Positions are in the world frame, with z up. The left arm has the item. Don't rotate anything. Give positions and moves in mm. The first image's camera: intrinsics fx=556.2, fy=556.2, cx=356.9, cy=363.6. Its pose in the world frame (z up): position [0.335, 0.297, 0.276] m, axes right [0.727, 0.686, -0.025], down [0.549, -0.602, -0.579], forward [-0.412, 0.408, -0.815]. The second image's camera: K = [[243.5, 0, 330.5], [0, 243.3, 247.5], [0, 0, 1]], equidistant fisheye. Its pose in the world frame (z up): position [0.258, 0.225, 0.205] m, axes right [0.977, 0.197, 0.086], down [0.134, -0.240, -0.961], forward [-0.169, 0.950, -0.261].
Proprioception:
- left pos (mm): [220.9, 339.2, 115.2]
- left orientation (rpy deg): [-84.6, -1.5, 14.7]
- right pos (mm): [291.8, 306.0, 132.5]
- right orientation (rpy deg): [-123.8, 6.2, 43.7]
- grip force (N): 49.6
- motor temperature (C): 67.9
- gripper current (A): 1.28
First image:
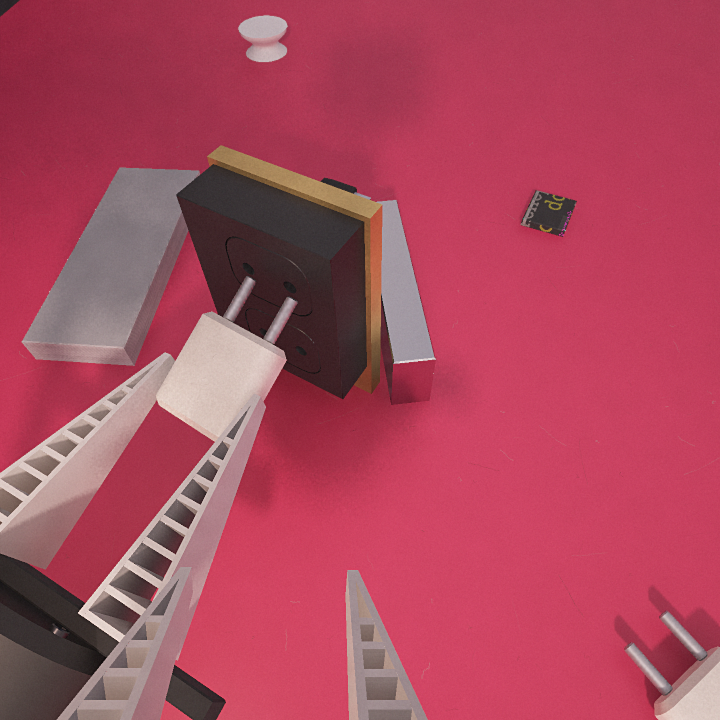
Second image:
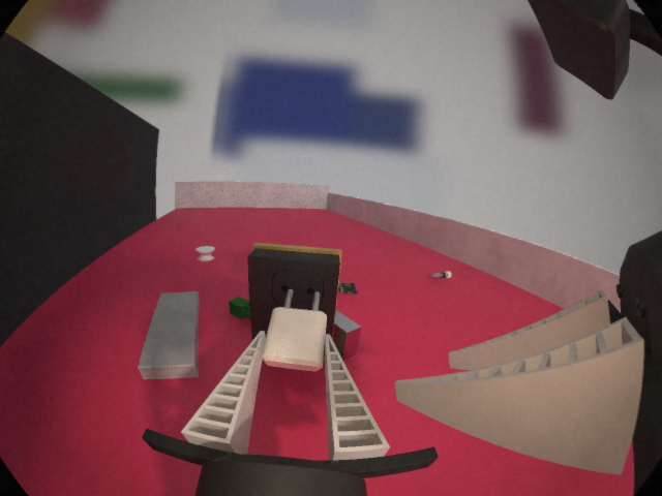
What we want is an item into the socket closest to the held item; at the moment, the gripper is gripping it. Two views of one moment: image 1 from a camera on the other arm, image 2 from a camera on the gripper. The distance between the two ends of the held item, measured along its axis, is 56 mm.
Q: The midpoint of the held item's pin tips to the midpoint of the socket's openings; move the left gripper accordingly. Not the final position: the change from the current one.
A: [-5.9, 3.3, -1.3]
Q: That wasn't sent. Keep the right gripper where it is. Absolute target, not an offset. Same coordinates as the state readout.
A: [291.8, 306.0, 132.5]
